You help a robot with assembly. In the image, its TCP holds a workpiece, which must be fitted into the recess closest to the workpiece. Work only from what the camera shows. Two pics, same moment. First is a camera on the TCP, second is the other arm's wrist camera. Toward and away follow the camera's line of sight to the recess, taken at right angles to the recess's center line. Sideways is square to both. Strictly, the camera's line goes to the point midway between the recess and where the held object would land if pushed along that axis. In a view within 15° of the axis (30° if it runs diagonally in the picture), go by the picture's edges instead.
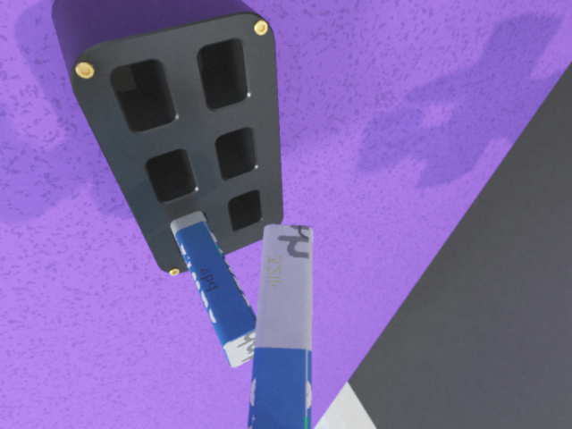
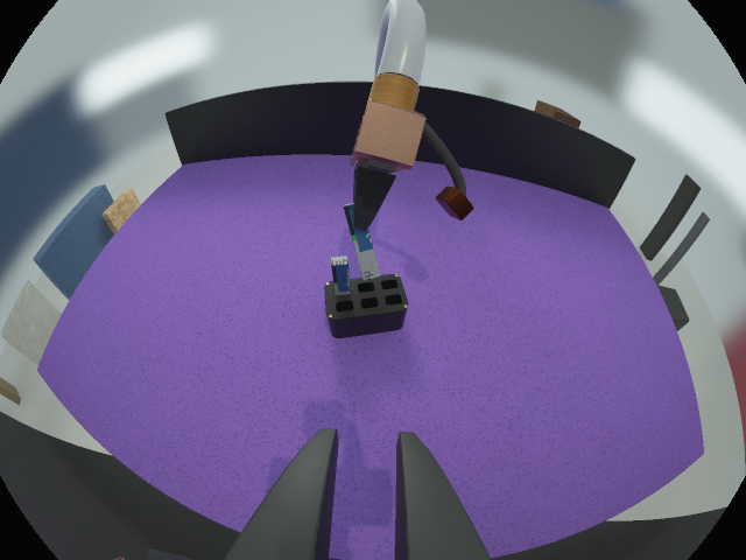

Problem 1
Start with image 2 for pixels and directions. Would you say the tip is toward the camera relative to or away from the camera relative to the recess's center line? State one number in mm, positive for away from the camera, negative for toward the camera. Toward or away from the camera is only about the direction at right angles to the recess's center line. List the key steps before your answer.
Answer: Image 2: tip at (371, 276), recess at (369, 302)
Image 1: tip at (287, 241), recess at (237, 155)
Let g be the gap along the axis, d the offset away from image 2's camera, and s the offset to the right in image 2
s ≈ 1.5 mm
In image 2 it looks 30.9 mm out along the axis: 0.56 g + 0.83 d = 30.9
In image 1 it looks 30.3 mm out along the axis: 0.67 g - 0.39 d - 0.64 s = 30.3
Solving: g = 49.1 mm, d = 4.1 mm
Answer: 4.1

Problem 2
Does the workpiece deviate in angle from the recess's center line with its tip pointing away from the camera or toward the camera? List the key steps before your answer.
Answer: If it were straight, the workpiece would be seen about 40° from end-on
It's seen about 69° from end-on
Its back end leans 69 - 40 = 29° away from the camera, so its tip points toward the camera
Answer: Toward

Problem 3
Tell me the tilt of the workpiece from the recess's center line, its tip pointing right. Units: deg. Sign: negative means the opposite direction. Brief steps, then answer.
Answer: Tip at (371, 276)
50 mm back along its center line: (360, 236)
If it were straight, that would be at (372, 246)
The difference has a component of 12.1 px left
At about 0.92 px/mm, that's 12.1 / 0.92 = 13.2 mm
Its back end leans asin(13.2 / 50) = 15° that way, so its tip points right
Answer: 15

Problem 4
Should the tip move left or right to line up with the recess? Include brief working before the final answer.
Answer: Tip at (371, 276), recess at (369, 302)
Gap along the axis ≈ 49.3 mm
Pushed straight in, it lands at (370, 300)
Its miss has a component of 1.1 px right
Scale that way ≈ 0.75 px/mm
Offset = 1.1 / 0.75 = 1.5 mm
Answer: Left
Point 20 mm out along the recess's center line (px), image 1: (259, 185)
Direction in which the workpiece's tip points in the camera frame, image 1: [0.04, -0.85, 0.53]
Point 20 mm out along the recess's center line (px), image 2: (369, 293)
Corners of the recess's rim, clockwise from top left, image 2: (360, 299), (376, 297), (378, 306), (361, 308)
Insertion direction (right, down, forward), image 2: [-0.03, 0.63, 0.78]
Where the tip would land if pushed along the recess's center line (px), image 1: (228, 153)
